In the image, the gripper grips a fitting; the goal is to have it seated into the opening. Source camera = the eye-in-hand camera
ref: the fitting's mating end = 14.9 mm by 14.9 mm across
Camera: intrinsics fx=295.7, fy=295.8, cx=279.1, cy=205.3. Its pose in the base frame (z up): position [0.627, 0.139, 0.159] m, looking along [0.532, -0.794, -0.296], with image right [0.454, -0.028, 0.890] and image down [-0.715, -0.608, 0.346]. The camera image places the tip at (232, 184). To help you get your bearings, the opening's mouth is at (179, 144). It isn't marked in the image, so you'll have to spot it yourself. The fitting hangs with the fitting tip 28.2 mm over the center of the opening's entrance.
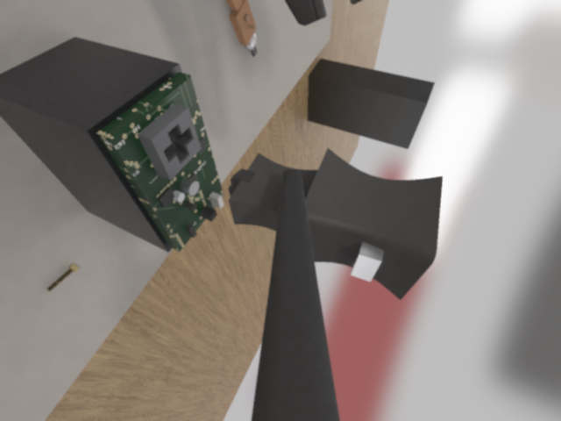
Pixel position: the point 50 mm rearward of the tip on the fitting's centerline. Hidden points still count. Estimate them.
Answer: (362, 222)
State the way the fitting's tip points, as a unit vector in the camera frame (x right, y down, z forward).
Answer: [-0.93, -0.28, 0.23]
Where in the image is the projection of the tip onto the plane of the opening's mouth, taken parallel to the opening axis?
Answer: (175, 161)
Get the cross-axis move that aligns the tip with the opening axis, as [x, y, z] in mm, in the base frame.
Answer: [5.2, 5.1, 0.0]
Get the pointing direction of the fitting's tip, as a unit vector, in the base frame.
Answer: [-0.10, 0.01, -1.00]
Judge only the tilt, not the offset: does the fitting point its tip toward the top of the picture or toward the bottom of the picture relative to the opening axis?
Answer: Down
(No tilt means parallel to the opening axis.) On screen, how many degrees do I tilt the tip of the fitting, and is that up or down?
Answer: 4°, up
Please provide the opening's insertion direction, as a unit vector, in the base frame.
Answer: [0.00, 0.00, -1.00]
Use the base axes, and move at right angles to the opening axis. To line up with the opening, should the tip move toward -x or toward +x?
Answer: +x
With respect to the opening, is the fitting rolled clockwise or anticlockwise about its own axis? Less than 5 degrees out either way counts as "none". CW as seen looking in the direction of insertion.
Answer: none
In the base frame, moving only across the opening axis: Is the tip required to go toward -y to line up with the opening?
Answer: No
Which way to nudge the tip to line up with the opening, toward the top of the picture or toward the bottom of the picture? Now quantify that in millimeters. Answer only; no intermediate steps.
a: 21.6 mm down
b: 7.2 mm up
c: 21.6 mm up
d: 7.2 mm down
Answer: b
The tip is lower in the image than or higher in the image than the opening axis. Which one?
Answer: Lower
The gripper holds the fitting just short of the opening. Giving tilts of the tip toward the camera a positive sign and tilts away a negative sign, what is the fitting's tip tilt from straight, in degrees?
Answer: +4°
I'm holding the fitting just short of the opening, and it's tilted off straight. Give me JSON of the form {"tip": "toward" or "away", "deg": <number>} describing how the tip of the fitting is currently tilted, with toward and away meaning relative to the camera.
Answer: {"tip": "toward", "deg": 4}
